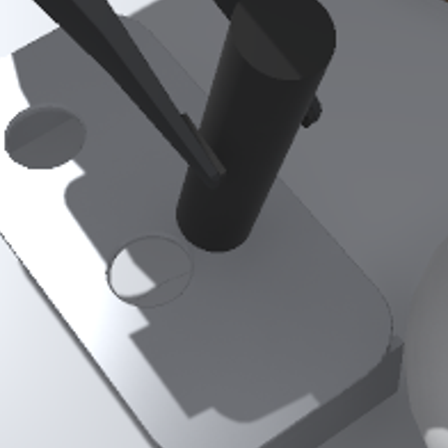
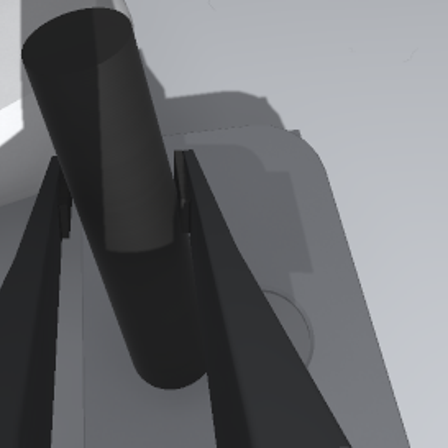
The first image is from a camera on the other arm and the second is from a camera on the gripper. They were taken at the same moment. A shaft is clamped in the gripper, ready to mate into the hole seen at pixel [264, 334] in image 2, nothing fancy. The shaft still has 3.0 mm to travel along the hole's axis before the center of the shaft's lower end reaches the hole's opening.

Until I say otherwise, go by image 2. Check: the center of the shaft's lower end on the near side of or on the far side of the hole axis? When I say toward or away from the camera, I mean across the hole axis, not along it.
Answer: near side
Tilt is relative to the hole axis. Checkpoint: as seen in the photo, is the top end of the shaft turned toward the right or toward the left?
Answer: left
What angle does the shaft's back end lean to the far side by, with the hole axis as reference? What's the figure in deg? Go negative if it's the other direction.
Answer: 15
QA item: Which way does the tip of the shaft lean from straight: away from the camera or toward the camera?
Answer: The tip leans 15° toward the camera.
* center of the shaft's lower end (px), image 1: [214, 216]
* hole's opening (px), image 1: [149, 268]
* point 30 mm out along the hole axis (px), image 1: [130, 201]
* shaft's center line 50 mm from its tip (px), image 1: [250, 122]
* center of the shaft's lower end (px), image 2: [173, 345]
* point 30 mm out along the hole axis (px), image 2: [267, 278]
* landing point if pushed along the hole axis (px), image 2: [174, 350]
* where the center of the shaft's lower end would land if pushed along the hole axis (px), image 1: [215, 222]
